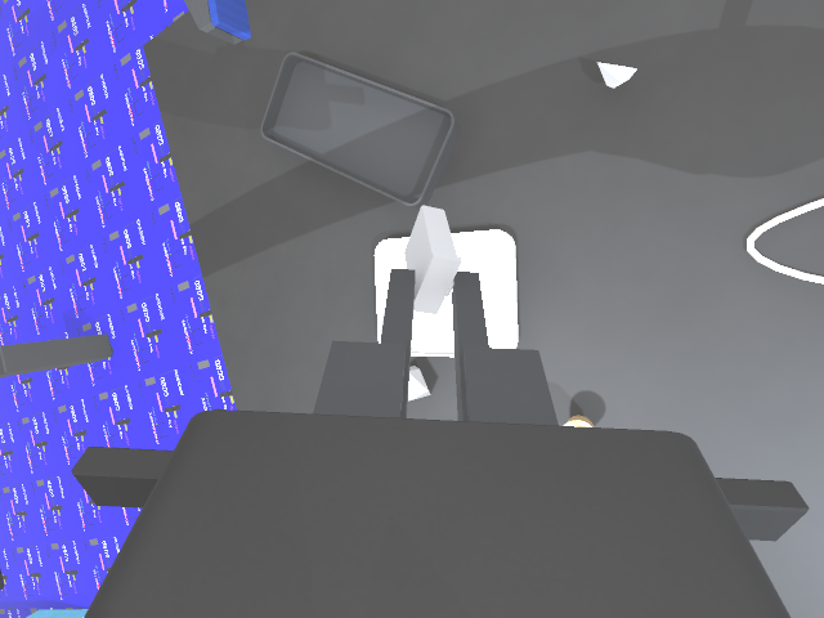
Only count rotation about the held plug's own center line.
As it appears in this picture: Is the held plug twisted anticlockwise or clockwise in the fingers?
Clockwise
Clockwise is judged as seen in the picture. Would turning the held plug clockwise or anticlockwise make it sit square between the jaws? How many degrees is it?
16° anticlockwise
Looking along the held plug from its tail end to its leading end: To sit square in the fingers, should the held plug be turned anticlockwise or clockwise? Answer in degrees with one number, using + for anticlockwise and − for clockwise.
+16
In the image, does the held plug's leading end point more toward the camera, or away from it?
Away
